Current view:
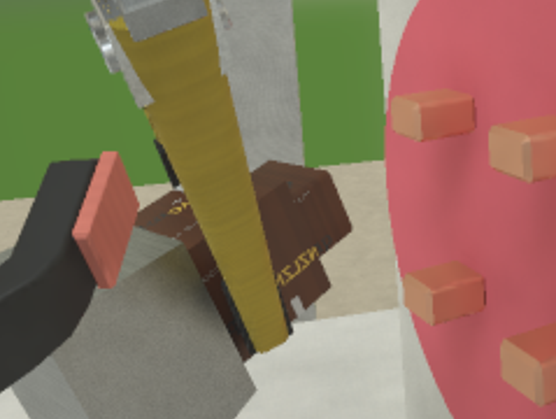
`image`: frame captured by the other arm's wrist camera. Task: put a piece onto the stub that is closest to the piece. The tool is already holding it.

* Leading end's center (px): (310, 194)
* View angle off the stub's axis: 60°
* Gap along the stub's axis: 63.2 mm
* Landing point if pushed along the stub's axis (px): (505, 155)
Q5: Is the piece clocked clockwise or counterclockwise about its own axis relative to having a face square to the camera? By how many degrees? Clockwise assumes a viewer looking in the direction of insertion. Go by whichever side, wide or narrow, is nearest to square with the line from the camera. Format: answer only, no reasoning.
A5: Clockwise, 28°
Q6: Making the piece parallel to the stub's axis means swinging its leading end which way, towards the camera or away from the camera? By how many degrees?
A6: Towards, 11°
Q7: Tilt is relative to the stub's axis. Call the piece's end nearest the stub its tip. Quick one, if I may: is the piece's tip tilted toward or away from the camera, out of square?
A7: Away
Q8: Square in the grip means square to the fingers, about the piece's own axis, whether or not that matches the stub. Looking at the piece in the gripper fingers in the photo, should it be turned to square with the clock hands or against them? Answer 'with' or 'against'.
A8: with
